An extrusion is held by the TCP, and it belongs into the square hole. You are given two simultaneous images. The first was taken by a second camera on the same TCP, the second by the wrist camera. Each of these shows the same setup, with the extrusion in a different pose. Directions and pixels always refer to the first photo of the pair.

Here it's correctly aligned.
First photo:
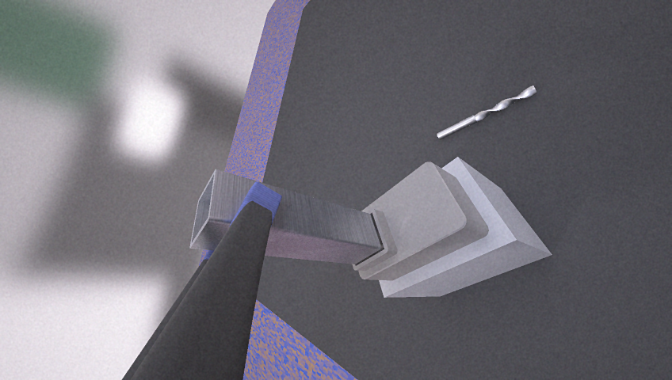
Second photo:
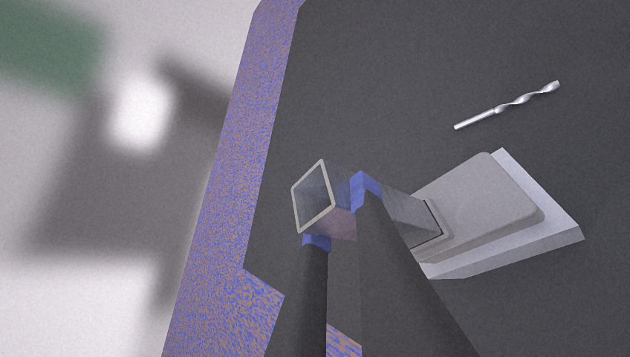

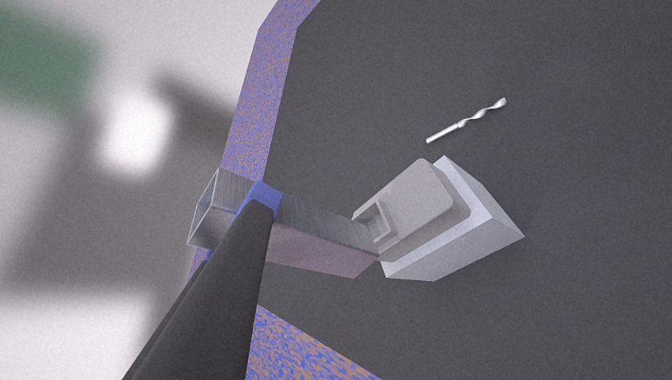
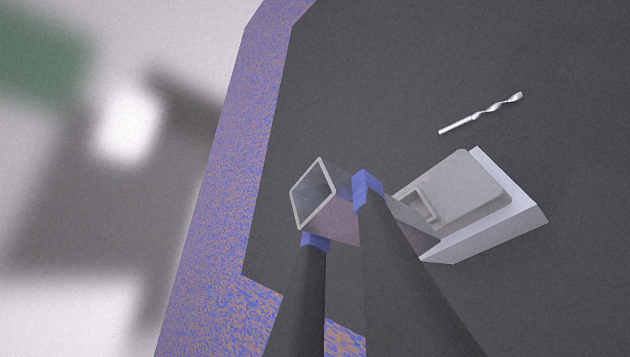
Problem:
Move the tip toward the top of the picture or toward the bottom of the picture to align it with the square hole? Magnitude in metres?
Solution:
0.0232 m up
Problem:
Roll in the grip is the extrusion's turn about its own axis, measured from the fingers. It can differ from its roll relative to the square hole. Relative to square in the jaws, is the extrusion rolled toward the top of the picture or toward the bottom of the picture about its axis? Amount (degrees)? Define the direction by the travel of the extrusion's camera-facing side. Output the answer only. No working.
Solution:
11° up
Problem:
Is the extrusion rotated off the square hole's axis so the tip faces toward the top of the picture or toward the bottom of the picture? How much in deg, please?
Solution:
5° down
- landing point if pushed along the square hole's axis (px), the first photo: (382, 255)
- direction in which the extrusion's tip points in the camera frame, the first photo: [0.75, 0.35, 0.56]
